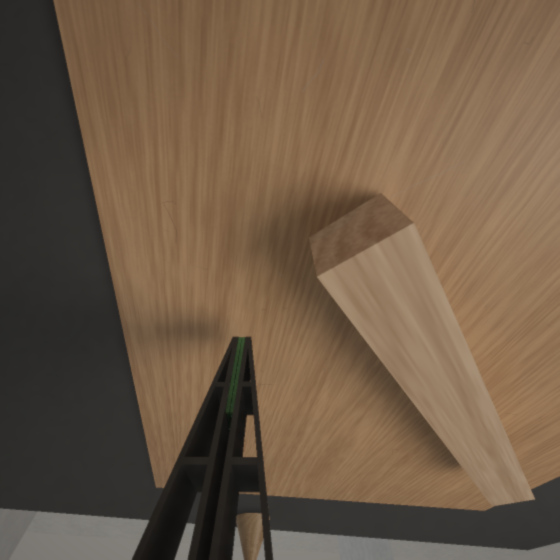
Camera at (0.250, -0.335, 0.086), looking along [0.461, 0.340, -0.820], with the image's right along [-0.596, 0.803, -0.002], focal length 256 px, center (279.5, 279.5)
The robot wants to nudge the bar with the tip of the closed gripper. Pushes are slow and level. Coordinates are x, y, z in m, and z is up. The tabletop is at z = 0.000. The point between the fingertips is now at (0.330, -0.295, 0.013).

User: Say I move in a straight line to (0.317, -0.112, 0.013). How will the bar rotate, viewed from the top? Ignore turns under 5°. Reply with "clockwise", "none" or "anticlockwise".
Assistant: anticlockwise

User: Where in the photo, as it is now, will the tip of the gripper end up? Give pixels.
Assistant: (493, 451)

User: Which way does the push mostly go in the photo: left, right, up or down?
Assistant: right

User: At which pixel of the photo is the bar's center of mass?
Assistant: (458, 410)
